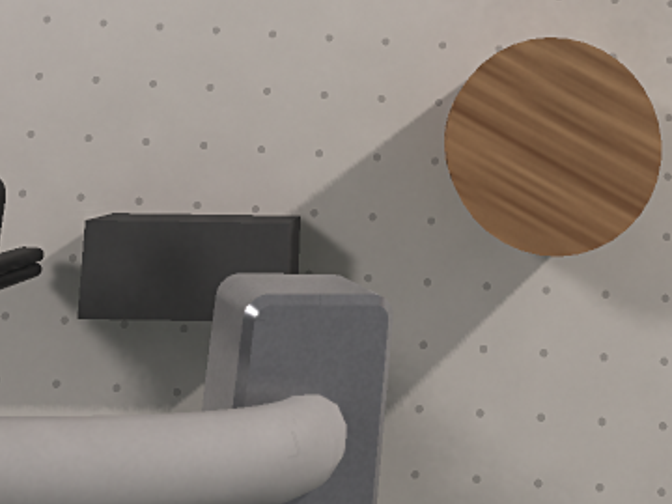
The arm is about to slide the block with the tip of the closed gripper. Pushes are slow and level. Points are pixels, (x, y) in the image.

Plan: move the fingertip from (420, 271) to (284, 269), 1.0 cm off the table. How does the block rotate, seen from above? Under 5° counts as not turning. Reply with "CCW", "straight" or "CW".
straight
